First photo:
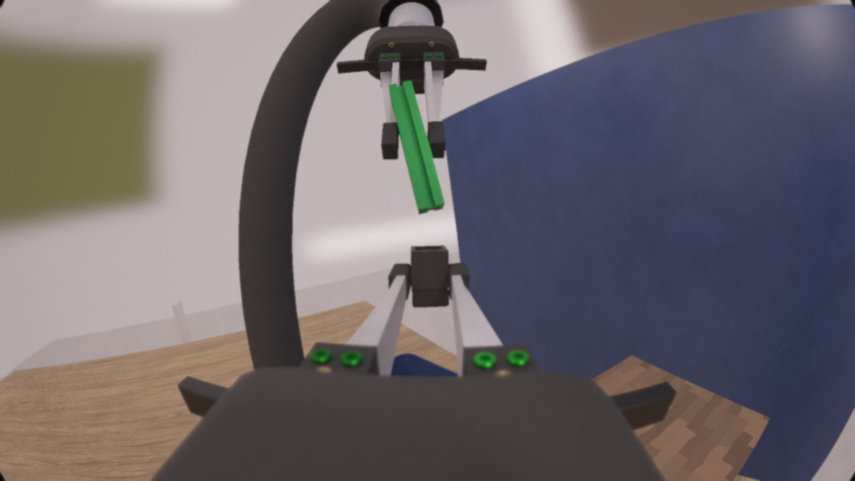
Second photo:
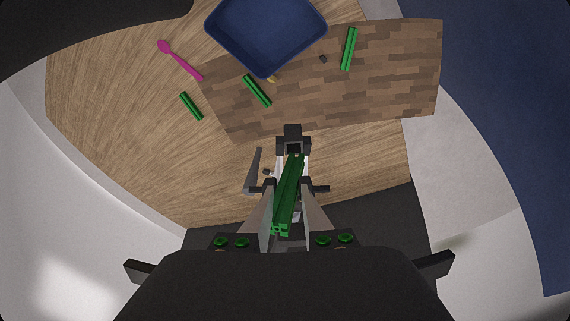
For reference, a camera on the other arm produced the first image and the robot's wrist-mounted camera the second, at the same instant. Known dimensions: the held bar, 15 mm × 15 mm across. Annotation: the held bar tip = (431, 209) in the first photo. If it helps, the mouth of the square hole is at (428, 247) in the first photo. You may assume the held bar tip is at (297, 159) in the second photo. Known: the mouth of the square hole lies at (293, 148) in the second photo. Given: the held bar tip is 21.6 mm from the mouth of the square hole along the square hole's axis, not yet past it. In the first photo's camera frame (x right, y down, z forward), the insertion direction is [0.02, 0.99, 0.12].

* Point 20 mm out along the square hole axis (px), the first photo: (427, 212)
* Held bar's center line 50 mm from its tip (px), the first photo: (411, 133)
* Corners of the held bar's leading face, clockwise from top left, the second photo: (289, 152), (304, 153), (304, 166), (289, 164)
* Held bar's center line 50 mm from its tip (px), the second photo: (287, 194)
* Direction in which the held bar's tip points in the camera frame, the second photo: [0.21, -0.56, 0.80]
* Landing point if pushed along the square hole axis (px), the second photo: (295, 144)
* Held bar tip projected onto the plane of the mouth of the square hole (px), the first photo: (432, 246)

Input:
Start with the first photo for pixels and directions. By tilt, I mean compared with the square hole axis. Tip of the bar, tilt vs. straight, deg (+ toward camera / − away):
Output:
13°

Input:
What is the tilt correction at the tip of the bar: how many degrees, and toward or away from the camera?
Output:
13° away from the camera

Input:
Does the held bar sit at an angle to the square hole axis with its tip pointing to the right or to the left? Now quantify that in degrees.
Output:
Right, 13°

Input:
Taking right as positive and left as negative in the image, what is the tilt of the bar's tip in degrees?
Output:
13°

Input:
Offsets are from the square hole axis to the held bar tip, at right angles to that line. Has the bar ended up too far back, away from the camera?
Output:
Yes

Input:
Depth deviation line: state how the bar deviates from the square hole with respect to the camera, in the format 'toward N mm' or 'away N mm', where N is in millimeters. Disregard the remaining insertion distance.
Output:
away 6.1 mm

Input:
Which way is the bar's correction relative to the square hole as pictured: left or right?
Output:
Left

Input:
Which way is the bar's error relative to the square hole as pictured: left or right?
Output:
Right

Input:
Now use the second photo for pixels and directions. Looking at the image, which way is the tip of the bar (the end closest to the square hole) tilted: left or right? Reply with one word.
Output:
right
